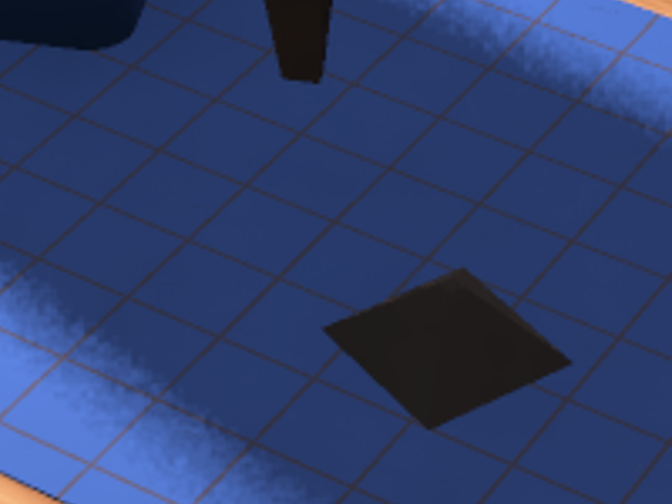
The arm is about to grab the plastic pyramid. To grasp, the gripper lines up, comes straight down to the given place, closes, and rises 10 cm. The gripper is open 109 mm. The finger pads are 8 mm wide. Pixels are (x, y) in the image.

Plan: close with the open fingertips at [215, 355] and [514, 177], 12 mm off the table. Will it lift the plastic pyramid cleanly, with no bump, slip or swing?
No
